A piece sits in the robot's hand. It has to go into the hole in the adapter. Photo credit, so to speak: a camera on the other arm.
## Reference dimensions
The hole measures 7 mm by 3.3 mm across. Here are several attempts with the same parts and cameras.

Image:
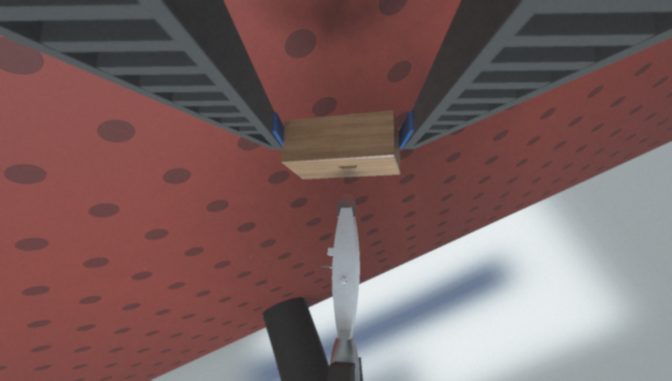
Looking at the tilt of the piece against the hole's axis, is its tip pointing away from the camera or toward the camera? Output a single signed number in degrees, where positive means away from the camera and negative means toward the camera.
0
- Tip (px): [347, 193]

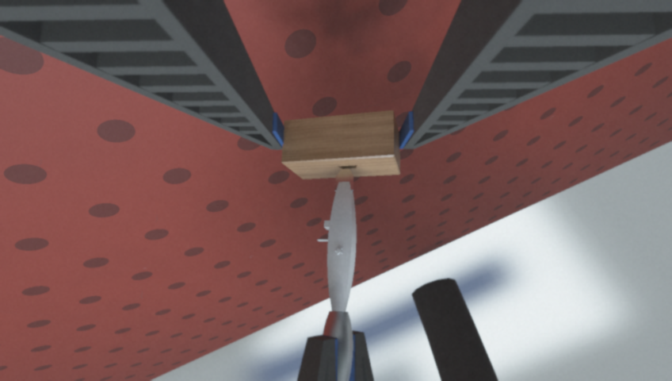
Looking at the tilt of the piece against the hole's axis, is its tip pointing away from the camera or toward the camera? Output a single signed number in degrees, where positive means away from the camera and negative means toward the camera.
7
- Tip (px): [345, 169]

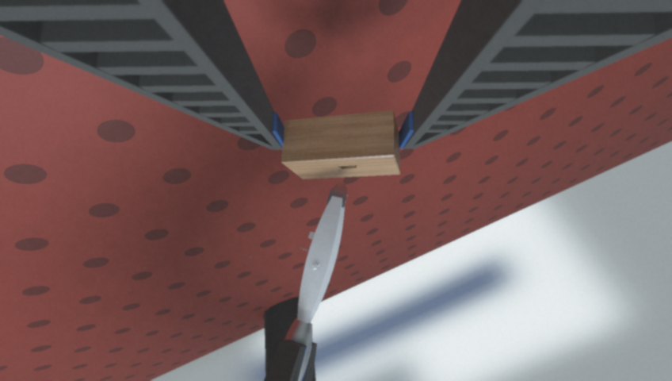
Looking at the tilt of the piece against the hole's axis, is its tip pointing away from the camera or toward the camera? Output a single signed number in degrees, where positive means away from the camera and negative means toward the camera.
-3
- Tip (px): [342, 183]

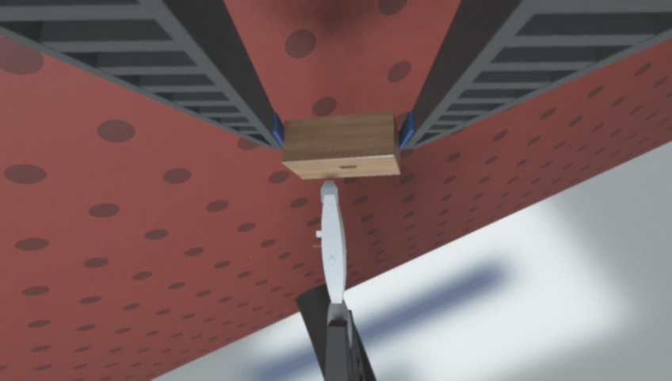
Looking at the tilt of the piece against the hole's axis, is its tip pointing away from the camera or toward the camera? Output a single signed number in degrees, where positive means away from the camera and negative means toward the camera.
-19
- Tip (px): [329, 180]

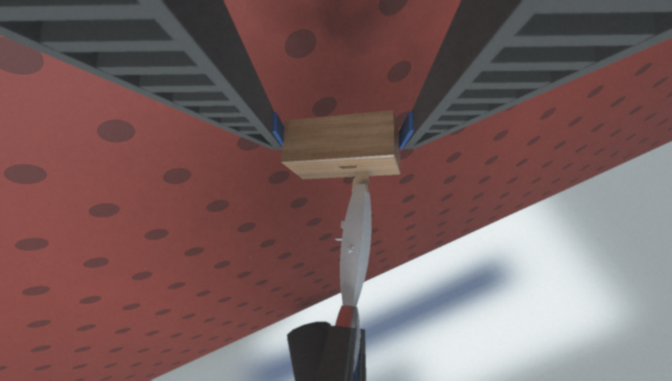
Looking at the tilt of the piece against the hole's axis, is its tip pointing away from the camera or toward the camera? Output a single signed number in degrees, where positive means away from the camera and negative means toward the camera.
6
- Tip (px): [363, 172]

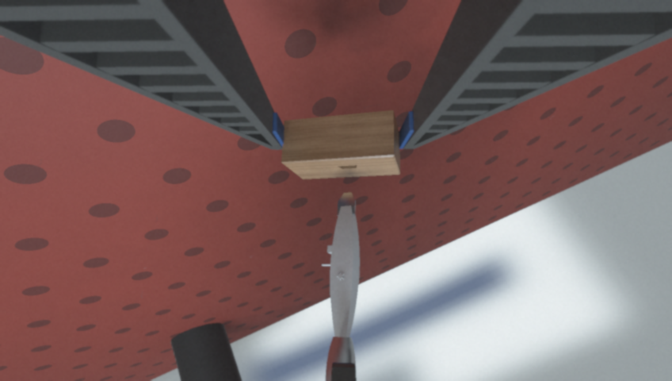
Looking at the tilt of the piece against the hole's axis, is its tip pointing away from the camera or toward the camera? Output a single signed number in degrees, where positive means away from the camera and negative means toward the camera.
7
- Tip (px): [348, 193]

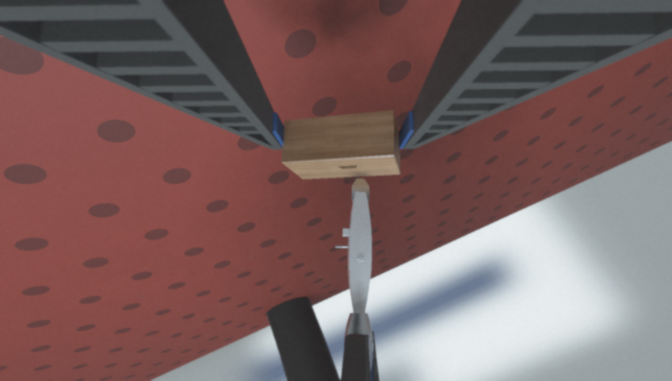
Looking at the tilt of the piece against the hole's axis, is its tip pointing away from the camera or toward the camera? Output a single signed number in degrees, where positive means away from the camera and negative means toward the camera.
0
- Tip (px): [360, 179]

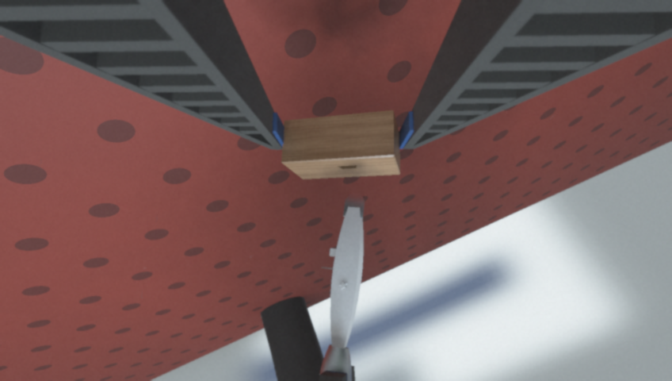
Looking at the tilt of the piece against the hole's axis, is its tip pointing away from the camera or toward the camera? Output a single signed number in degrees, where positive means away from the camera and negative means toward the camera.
-2
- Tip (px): [356, 192]
